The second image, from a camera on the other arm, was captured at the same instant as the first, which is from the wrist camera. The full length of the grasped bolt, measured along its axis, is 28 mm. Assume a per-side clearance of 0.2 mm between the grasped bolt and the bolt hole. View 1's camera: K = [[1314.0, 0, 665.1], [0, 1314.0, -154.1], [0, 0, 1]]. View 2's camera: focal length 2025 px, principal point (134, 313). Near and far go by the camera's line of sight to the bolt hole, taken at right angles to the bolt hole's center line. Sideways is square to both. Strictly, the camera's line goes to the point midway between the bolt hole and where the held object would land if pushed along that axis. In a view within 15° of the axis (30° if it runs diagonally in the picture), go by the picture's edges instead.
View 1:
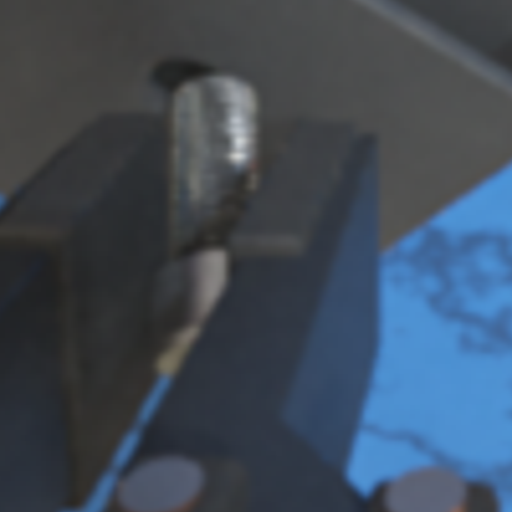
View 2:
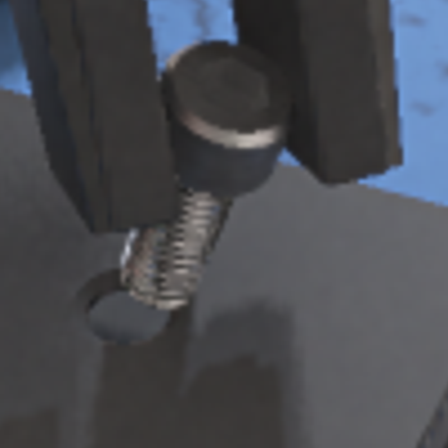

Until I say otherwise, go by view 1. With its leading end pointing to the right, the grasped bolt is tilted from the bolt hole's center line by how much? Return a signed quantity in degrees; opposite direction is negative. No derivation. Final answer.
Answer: -19
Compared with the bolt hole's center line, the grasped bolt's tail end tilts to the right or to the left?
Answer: right
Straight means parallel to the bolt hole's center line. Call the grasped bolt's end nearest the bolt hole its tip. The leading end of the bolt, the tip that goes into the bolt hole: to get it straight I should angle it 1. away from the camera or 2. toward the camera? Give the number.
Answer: 1
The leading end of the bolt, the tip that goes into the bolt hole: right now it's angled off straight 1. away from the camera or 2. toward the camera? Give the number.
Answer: 2
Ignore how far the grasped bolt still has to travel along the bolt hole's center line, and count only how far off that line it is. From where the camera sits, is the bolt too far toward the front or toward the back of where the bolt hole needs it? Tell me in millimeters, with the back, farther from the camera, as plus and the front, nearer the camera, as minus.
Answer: -3 mm
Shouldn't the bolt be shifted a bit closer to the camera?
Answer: No
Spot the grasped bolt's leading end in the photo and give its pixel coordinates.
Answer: (214, 94)
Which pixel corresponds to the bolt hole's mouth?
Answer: (185, 92)
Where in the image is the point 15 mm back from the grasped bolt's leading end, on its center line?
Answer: (216, 227)
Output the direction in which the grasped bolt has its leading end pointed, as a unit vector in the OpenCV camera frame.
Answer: [-0.23, -0.76, 0.61]
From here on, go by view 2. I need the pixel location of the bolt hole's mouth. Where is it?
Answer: (126, 306)
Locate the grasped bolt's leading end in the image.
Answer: (157, 277)
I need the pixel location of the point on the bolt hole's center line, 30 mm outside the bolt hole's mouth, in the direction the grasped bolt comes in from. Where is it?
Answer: (97, 64)
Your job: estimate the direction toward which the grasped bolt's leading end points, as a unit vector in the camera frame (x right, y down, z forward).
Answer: [-0.23, 0.58, 0.78]
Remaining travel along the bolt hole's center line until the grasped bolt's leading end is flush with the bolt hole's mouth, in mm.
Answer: 1 mm
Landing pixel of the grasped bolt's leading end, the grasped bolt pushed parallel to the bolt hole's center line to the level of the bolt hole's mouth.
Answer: (158, 287)
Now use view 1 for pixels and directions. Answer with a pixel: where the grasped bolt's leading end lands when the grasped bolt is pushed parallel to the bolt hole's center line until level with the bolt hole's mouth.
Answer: (217, 84)
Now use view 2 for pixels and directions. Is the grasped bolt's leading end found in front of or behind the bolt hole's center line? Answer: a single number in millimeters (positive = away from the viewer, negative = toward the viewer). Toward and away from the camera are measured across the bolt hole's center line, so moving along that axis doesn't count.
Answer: +2
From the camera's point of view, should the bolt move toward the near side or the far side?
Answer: Toward the near side.
